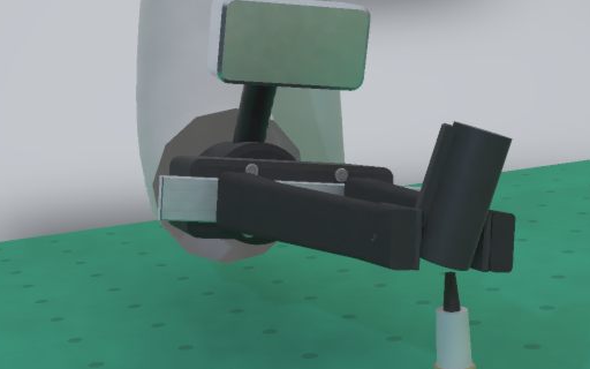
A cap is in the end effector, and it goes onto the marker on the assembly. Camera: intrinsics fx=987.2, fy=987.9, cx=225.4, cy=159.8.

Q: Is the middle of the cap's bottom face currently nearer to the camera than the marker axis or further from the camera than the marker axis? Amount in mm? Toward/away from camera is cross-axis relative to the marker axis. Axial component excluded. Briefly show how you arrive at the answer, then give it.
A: Bottom at (439, 260), marker at (450, 273)
Gap along the axis ≈ 9.6 mm
Pushed straight on, it lands at (441, 299)
Its miss has a component of 26.1 px nearer to the camera
Scale that way ≈ 1.01 px/mm
Offset = 26.1 / 1.01 = 25.8 mm
Answer: Nearer, 25.8 mm
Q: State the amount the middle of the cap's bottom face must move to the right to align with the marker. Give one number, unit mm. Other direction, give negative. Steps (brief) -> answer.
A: Bottom at (439, 260), marker at (450, 273)
Gap along the axis ≈ 9.6 mm
Pushed straight on, it lands at (441, 299)
Its miss has a component of 9.8 px to the left
Scale that way ≈ 4.0 px/mm
Offset = 9.8 / 4.0 = 2.4 mm
Answer: 2.4
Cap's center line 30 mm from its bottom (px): (478, 142)
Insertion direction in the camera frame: [0.07, 0.99, 0.12]
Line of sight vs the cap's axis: 81°
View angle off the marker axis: 76°
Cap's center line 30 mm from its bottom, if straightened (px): (434, 138)
